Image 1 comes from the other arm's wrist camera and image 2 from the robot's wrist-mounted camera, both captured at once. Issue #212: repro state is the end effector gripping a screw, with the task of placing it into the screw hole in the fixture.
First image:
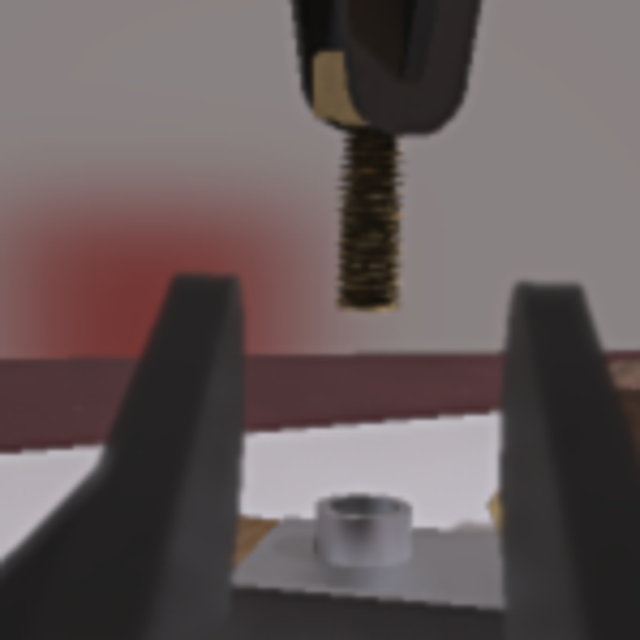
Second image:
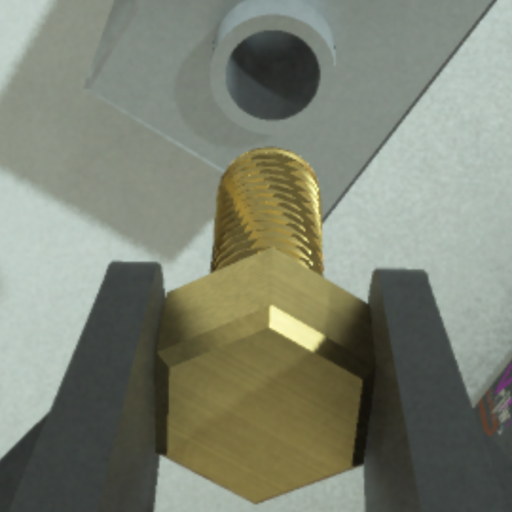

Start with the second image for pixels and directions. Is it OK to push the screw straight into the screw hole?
Yes. It's lined up and straight, so push it straight in.
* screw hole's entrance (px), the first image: [363, 506]
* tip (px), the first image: [368, 308]
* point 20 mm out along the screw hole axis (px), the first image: [366, 374]
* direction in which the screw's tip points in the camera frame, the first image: [-0.02, 0.98, 0.20]
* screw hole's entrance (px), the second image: [272, 76]
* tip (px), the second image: [269, 192]
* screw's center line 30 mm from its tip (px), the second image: [263, 369]
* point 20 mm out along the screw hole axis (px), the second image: [270, 149]
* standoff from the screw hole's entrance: 29.8 mm
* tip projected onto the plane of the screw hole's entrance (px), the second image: [272, 76]
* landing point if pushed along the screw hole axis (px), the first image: [363, 506]

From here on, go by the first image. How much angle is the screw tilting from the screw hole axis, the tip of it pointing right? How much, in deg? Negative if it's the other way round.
0

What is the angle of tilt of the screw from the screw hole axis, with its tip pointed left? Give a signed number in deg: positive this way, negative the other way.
0
